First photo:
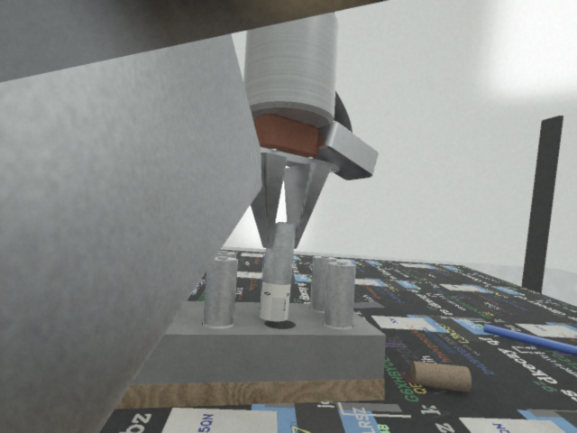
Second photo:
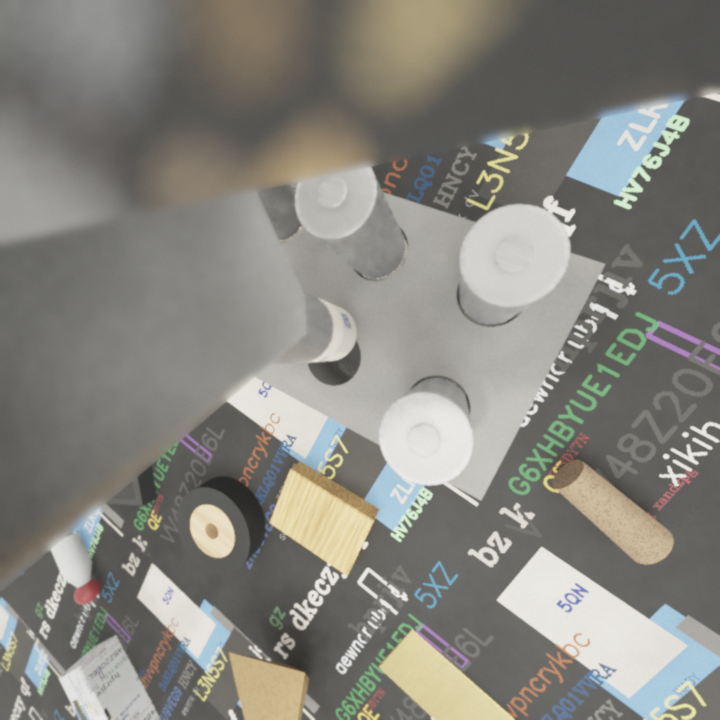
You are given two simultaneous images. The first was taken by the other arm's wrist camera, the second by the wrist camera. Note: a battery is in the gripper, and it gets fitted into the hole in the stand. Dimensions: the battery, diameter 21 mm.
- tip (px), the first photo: (273, 317)
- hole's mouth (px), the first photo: (280, 324)
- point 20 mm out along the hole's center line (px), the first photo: (281, 296)
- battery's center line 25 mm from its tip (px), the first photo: (276, 283)
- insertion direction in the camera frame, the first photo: [-0.06, 1.00, -0.03]
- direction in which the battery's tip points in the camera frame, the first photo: [-0.09, 0.99, -0.05]
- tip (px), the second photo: (330, 333)
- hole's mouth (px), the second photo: (333, 356)
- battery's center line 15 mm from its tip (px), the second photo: (315, 330)
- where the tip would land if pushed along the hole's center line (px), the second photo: (332, 333)
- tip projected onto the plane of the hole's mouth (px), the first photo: (273, 320)

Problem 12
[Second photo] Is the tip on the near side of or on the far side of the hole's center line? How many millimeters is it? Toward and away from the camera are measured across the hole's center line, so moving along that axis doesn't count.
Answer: far side, 1 mm

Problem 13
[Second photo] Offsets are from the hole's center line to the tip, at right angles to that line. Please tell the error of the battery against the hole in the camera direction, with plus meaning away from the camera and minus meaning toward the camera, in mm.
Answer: +1 mm
